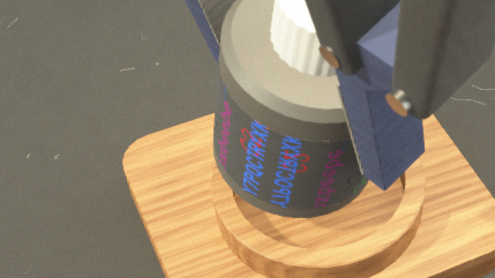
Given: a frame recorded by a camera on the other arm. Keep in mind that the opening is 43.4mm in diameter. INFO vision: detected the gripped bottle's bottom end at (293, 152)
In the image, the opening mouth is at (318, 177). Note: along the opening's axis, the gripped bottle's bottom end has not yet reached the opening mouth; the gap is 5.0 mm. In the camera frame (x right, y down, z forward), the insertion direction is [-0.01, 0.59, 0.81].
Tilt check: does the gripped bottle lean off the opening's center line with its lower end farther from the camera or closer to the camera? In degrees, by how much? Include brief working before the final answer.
Lower end at (293, 152)
30 mm back along its center line: (310, 74)
If it were straight, that would be at (288, 62)
The difference has a component of 11.5 px closer to the camera
At about 3.21 px/mm, that's 11.5 / 3.21 = 3.6 mm
Its back end leans asin(3.6 / 30) = 7° that way, so its lower end points farther from the camera
Final answer: farther, 7°
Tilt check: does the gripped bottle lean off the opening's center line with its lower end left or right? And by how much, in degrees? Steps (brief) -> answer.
Lower end at (293, 152)
30 mm back along its center line: (310, 74)
If it were straight, that would be at (288, 62)
The difference has a component of 21.8 px right
At about 4.59 px/mm, that's 21.8 / 4.59 = 4.7 mm
Its back end leans asin(4.7 / 30) = 9° that way, so its lower end points left
Final answer: left, 9°
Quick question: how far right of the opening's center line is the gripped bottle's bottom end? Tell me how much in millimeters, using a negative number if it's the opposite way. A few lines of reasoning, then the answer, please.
Lower end at (293, 152), opening at (318, 177)
Gap along the axis ≈ 5.0 mm
Pushed straight in, it lands at (294, 165)
Its miss has a component of 23.6 px left
Scale that way ≈ 3.99 px/mm
Offset = 23.6 / 3.99 = 5.9 mm
Final answer: -5.9
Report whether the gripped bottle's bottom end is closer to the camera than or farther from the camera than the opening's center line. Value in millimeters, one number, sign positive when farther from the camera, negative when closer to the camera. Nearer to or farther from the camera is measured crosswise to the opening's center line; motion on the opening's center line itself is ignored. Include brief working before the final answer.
Lower end at (293, 152), opening at (318, 177)
Gap along the axis ≈ 5.0 mm
Pushed straight in, it lands at (294, 165)
Its miss has a component of 12.9 px farther from the camera
Scale that way ≈ 3.08 px/mm
Offset = 12.9 / 3.08 = 4.2 mm
Final answer: +4.2
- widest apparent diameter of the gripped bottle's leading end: 145 px
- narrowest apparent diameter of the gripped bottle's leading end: 118 px
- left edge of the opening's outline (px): (231, 180)
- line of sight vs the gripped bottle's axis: 35°
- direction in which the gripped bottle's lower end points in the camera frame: [-0.17, 0.49, 0.86]
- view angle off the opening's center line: 39°
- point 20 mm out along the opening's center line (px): (317, 122)
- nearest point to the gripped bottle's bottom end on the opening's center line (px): (318, 164)
